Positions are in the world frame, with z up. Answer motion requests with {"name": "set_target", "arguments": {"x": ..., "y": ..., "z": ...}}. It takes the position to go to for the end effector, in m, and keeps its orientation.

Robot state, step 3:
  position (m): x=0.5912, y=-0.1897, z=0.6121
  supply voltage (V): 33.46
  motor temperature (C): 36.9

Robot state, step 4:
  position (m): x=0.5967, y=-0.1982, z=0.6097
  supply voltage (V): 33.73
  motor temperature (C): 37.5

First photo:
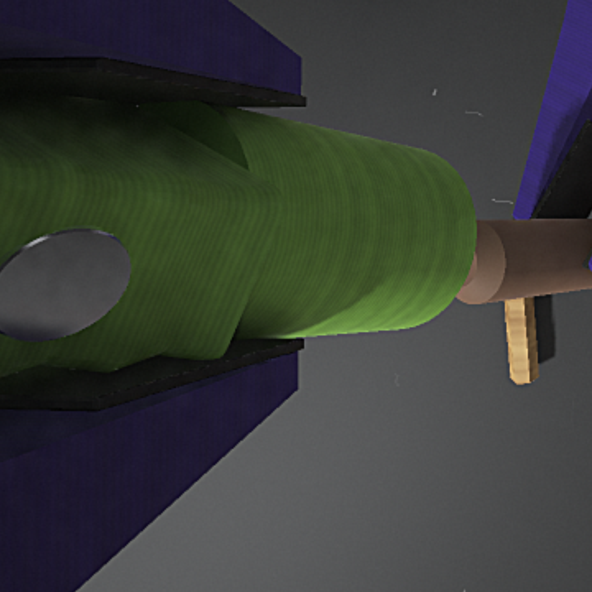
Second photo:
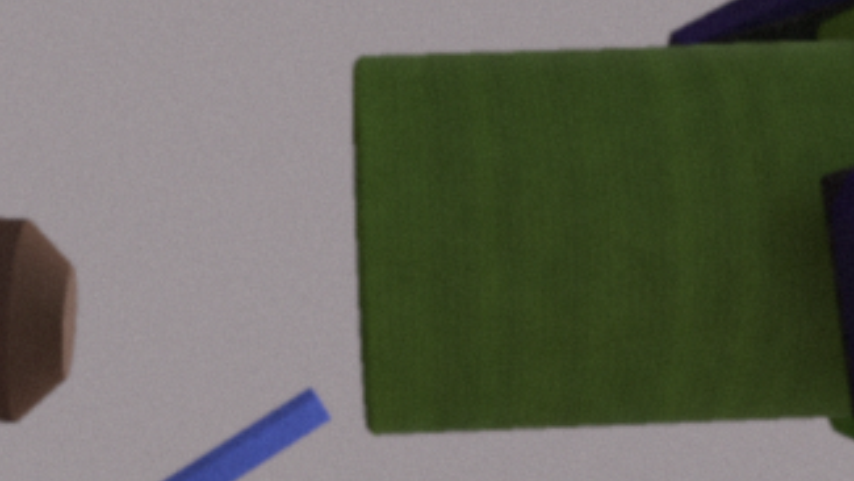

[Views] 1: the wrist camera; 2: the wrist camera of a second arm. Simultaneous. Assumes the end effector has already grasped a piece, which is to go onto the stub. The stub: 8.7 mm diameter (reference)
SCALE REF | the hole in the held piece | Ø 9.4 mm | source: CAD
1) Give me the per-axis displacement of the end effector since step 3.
x=0.0055, y=-0.0085, z=-0.0024
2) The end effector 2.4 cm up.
{"name": "set_target", "arguments": {"x": 0.5967, "y": -0.1982, "z": 0.6337}}
